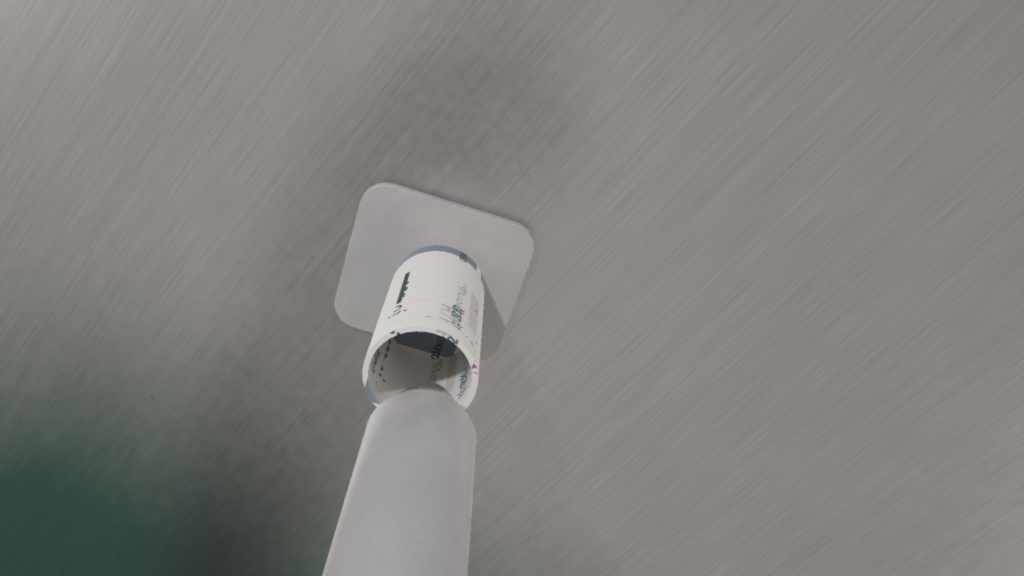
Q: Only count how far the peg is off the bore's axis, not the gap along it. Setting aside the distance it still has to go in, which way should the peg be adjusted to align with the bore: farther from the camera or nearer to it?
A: Nearer
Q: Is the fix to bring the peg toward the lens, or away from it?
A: Toward the lens, 1.3 mm.
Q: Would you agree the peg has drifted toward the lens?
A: No
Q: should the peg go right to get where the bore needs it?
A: no
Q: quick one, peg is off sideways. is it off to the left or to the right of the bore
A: to the right
